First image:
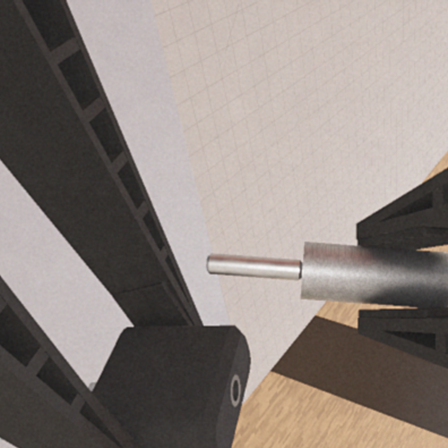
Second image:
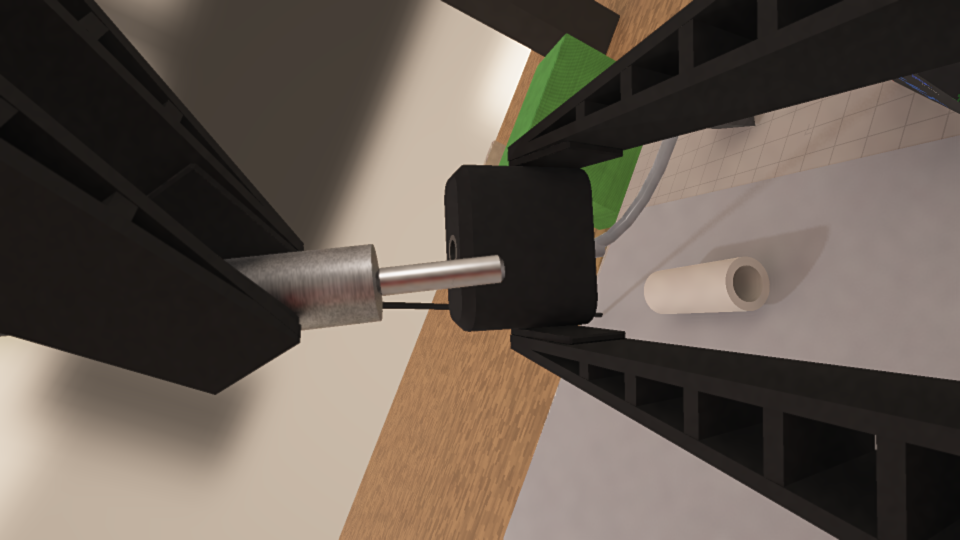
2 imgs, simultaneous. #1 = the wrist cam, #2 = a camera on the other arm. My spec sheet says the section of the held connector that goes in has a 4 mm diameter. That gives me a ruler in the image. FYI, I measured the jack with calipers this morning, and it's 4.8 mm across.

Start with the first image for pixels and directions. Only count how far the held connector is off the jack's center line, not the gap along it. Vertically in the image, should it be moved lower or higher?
Lower

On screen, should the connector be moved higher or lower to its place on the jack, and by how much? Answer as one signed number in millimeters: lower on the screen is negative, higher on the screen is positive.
-26 mm

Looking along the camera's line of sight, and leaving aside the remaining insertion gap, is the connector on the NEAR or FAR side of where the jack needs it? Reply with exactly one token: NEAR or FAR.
NEAR

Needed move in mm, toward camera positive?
-18 mm

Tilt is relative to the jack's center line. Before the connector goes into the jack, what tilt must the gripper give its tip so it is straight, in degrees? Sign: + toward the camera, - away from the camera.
-10.9°

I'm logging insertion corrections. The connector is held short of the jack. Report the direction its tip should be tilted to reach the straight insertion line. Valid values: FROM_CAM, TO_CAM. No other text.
FROM_CAM

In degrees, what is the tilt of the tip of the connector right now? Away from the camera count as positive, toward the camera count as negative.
-10.9°

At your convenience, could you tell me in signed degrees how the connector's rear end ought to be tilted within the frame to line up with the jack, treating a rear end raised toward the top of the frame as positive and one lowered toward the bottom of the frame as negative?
+4.8°

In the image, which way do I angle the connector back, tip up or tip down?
Tip down
